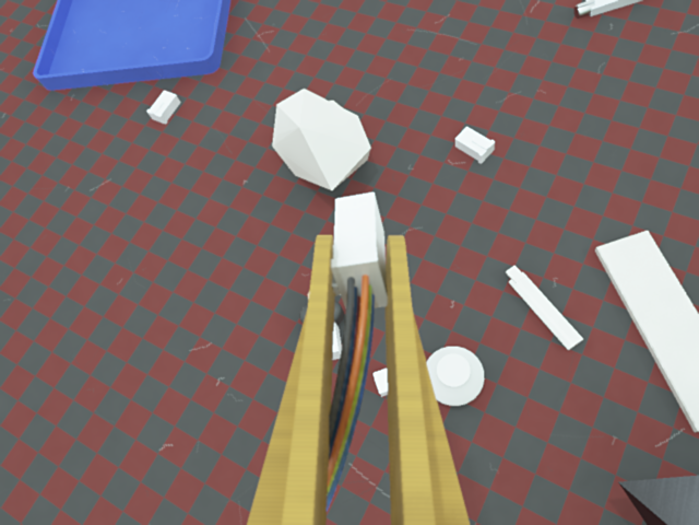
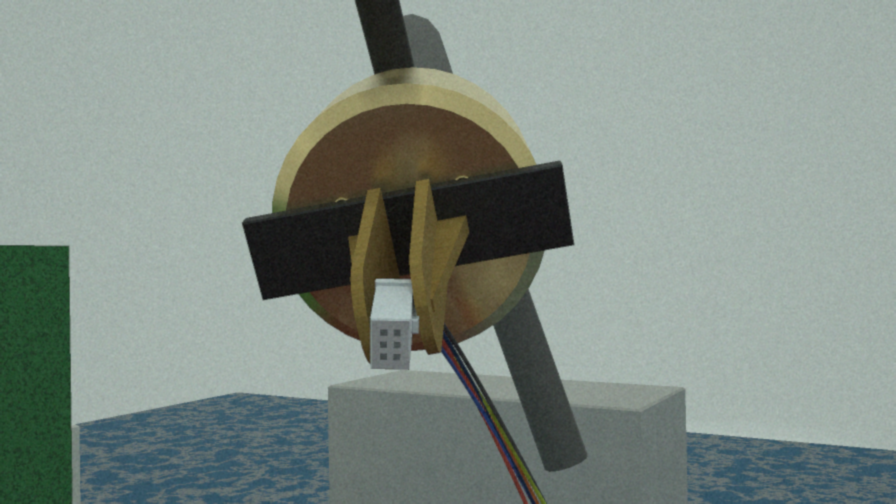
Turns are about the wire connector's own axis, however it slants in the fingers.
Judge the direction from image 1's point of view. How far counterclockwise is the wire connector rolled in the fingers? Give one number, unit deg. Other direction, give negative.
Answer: 12

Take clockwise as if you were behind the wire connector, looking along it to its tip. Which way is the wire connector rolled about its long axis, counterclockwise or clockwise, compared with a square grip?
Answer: Counterclockwise

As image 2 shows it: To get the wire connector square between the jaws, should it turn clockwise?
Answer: No

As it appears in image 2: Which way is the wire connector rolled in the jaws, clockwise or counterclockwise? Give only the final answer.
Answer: Clockwise
